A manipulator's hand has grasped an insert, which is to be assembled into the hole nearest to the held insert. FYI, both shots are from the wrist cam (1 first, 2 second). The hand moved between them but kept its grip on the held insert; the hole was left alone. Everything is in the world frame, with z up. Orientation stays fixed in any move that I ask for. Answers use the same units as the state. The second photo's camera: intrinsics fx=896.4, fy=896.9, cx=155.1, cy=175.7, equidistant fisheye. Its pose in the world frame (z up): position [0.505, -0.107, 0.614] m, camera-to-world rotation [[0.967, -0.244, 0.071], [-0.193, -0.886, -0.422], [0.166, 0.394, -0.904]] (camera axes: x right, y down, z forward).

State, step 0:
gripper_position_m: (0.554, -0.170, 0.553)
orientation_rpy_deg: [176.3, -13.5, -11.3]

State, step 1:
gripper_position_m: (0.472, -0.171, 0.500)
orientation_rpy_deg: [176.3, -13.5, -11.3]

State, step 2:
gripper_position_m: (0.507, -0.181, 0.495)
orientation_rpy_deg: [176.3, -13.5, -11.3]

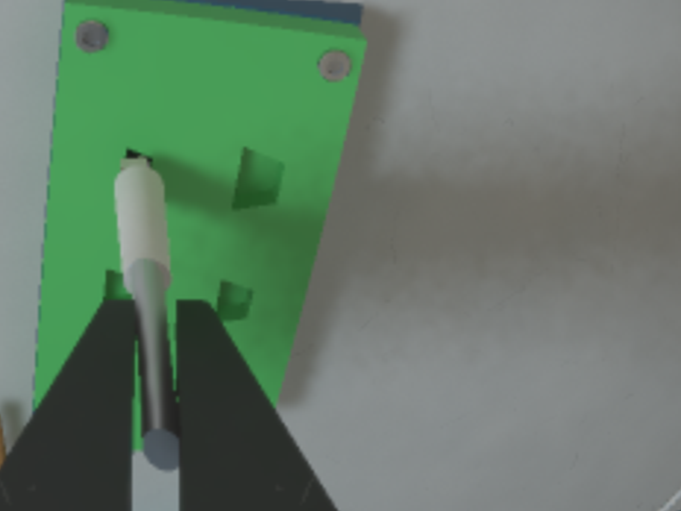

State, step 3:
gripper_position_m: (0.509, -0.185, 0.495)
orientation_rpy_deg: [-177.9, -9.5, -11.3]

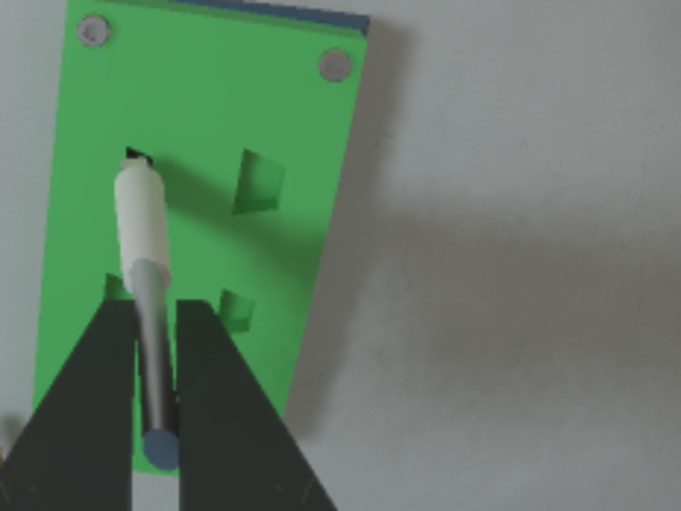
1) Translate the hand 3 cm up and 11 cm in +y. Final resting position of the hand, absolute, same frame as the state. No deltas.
(0.509, -0.075, 0.525)
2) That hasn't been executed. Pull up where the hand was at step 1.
(0.472, -0.171, 0.500)
